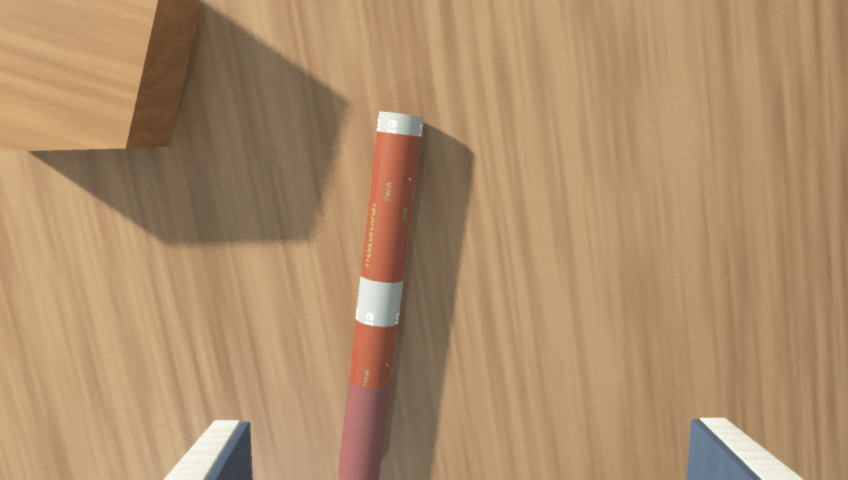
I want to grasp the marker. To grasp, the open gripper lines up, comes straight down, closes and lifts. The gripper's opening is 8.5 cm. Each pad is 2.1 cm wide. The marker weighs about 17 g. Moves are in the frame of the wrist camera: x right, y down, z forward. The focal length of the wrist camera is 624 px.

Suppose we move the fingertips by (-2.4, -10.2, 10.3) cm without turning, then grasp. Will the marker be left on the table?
Yes.
